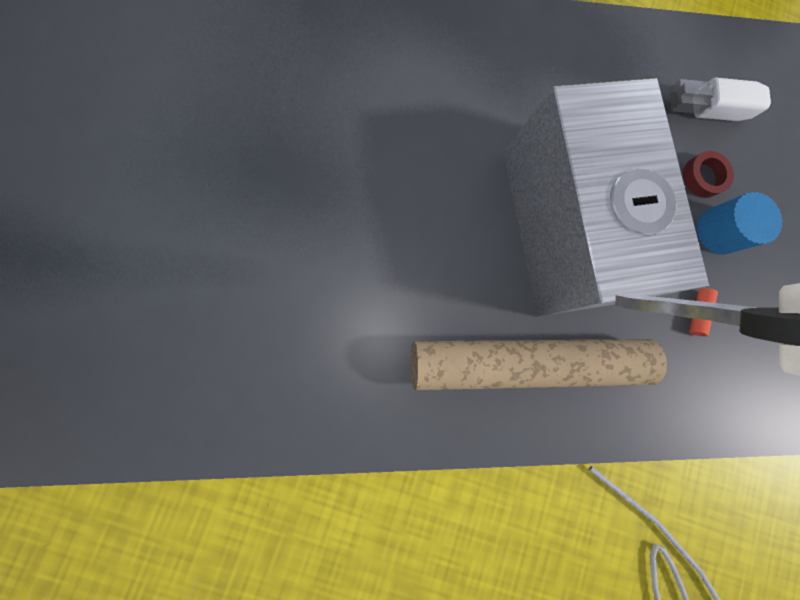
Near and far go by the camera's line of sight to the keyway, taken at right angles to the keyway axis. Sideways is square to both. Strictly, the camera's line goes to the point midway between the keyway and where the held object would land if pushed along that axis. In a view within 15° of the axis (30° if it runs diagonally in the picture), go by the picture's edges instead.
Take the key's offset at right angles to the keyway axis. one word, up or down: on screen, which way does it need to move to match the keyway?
up

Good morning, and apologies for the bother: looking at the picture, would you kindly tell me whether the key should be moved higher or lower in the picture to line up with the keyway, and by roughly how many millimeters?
Higher, by 23.2 mm

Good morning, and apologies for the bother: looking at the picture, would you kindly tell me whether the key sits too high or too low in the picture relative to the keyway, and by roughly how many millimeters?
Too low, by 23.2 mm

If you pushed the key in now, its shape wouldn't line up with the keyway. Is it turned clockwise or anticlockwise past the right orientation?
It's turned clockwise past it.

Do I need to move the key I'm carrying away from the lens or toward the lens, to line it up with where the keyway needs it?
I need to move it away from the lens.

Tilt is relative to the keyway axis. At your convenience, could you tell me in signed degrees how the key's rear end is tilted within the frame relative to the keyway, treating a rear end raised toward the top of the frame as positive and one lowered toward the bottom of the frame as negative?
-14.0°

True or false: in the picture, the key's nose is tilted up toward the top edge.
True
